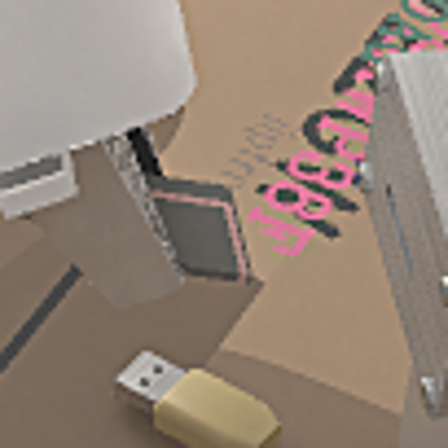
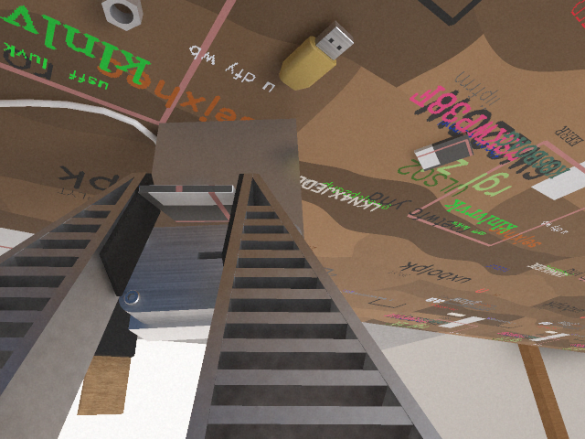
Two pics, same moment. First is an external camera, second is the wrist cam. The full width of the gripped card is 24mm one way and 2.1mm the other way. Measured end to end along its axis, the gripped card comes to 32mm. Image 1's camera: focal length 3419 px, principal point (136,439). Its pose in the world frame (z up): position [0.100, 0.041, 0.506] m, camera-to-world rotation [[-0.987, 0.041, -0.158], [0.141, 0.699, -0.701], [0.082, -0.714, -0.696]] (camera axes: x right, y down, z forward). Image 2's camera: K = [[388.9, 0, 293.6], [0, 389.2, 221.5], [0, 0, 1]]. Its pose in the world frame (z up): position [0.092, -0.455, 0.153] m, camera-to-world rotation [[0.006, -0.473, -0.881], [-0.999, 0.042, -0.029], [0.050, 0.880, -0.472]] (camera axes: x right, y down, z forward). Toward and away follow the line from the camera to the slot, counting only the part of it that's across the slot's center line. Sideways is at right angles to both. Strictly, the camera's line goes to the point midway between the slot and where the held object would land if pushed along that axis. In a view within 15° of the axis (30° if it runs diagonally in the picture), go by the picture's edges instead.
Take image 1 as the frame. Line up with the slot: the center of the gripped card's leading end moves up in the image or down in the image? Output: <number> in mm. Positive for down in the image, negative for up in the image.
0
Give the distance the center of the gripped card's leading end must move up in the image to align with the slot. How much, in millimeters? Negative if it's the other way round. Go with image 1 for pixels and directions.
0
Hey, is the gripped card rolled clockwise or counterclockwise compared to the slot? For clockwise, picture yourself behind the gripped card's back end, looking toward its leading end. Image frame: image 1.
clockwise
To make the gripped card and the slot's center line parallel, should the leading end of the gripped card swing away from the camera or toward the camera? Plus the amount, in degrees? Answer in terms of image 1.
toward, 11°
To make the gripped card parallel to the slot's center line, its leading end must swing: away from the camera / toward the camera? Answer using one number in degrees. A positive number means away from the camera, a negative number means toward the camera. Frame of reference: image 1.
-11
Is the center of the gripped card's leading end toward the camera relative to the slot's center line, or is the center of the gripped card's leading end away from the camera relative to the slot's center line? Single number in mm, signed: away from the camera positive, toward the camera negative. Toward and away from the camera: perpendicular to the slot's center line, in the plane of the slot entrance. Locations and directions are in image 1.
-1
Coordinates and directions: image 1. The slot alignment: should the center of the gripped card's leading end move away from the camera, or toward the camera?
away
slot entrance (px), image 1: (399,229)
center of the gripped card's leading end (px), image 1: (240,234)
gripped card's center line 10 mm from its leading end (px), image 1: (190,227)
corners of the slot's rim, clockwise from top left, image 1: (388,181), (414,267), (411,280), (386,193)
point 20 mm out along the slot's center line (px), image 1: (296,233)
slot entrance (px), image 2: (228,254)
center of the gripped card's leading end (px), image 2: (213,219)
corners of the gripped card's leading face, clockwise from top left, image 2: (177,216), (249,216), (248,222), (177,222)
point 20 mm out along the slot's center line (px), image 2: (220,232)
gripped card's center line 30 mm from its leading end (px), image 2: (187,191)
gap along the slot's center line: 31 mm
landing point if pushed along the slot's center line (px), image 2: (226,256)
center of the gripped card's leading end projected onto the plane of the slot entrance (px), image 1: (401,229)
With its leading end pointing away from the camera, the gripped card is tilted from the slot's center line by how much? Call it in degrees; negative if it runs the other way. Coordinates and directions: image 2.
+13
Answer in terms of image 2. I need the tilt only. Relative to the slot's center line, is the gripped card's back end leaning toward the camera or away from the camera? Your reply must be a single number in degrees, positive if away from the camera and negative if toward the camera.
-13
